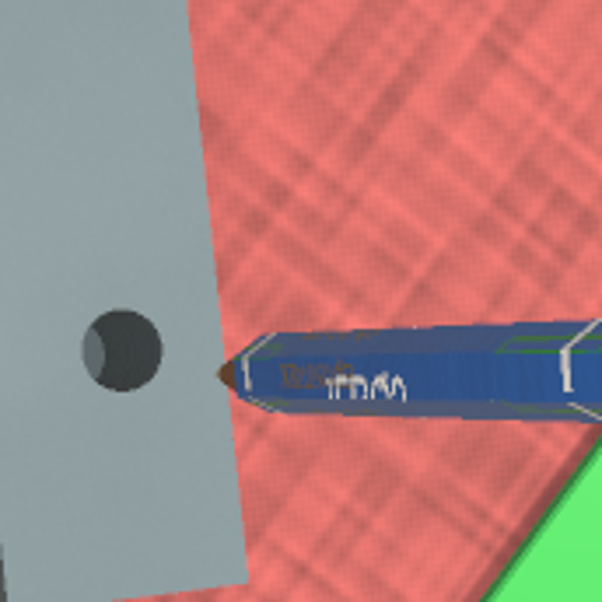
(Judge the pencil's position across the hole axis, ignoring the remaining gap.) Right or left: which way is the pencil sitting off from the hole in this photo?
right

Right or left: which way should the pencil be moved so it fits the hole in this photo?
left

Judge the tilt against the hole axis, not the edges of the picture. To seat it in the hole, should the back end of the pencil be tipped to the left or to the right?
left

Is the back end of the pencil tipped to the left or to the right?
right

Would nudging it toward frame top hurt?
No

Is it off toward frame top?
No
